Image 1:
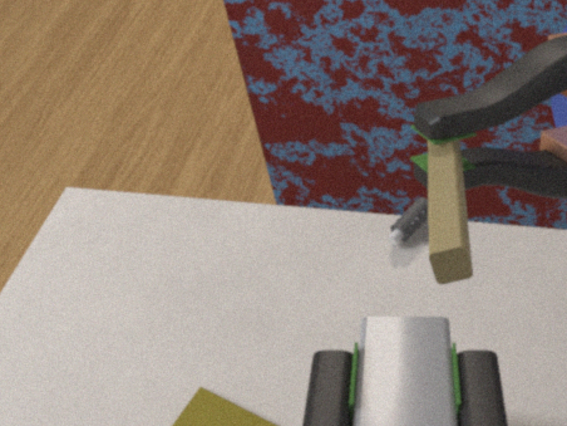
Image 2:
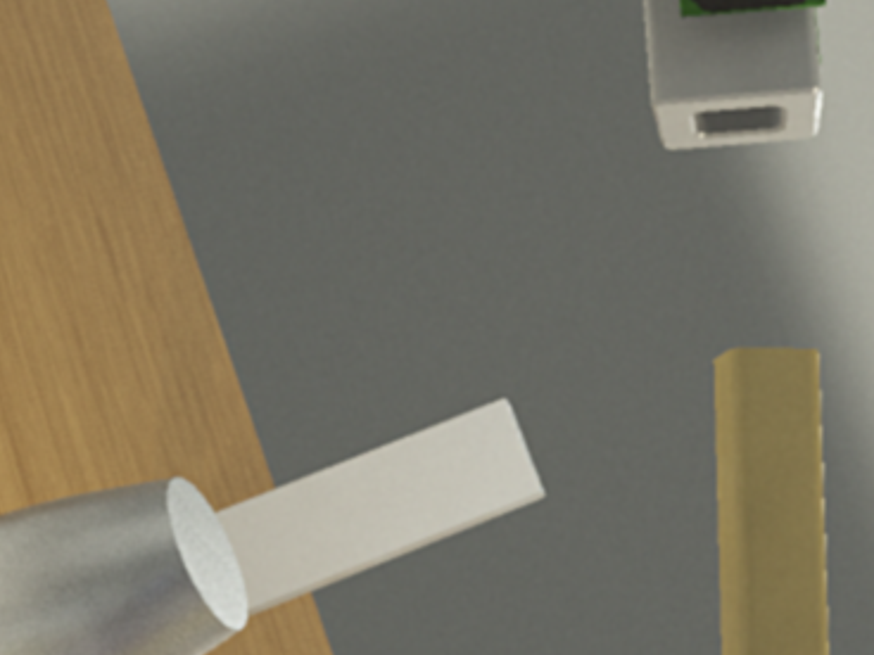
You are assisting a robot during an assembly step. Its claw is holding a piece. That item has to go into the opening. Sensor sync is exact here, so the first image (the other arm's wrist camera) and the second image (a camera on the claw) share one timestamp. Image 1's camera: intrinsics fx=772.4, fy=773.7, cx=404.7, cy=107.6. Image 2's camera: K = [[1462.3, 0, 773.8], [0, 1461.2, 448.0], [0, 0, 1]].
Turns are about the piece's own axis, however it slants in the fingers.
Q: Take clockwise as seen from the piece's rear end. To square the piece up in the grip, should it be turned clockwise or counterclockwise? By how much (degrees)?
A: 15.9° counterclockwise
